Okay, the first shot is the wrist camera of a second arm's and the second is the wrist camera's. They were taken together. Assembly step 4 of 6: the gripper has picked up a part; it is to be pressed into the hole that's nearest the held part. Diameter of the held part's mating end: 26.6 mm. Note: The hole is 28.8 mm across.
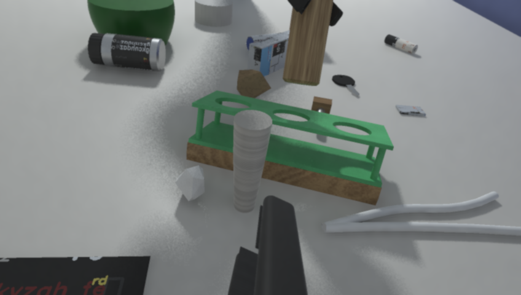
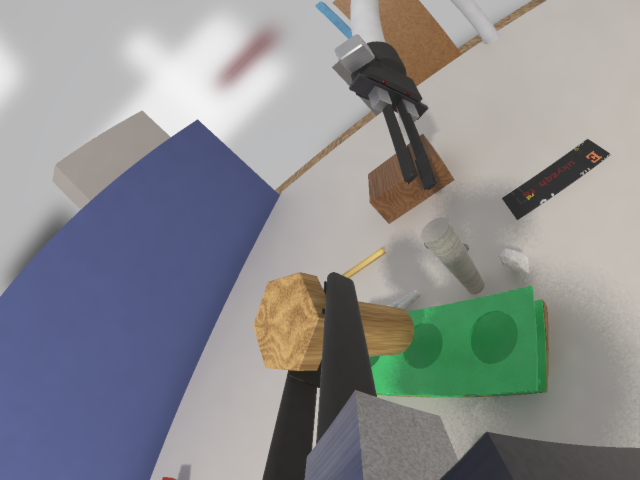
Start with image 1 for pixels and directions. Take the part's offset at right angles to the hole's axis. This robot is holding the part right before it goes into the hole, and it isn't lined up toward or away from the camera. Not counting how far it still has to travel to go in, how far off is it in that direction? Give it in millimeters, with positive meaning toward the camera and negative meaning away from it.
+4.0 mm

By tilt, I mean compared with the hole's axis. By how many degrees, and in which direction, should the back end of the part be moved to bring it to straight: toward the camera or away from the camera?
12°, toward the camera

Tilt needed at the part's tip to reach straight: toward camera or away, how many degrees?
Away, 12°

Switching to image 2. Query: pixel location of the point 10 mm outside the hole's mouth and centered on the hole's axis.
(412, 342)

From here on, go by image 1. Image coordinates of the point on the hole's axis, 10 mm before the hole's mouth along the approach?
(293, 102)

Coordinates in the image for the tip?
(300, 83)

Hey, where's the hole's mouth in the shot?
(291, 115)

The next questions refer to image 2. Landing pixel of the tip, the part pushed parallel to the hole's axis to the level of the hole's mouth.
(419, 339)

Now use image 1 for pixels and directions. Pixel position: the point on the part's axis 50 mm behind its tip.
(311, 11)

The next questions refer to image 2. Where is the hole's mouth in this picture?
(421, 345)

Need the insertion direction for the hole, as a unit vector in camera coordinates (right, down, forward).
[0.75, 0.42, 0.51]

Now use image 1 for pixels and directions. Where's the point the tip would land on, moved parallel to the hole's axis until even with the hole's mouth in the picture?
(293, 116)

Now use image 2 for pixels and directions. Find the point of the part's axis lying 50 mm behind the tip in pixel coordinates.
(331, 327)

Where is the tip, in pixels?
(395, 331)

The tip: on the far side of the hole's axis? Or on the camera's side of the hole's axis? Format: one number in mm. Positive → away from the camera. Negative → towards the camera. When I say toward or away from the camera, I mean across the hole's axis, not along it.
3.5

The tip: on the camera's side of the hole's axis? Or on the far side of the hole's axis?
Far side
